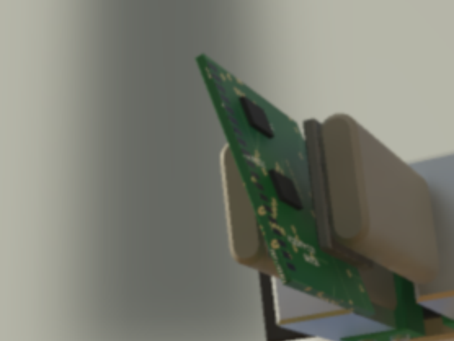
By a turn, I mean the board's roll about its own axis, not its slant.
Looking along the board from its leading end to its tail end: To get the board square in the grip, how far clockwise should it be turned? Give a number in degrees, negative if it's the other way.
15
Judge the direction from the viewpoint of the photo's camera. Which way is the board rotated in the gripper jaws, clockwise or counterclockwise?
Counterclockwise
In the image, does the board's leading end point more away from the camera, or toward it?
Toward
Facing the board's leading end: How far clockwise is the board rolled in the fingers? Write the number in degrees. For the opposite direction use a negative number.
-15
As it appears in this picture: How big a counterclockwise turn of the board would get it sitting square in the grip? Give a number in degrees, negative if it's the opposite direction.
-15
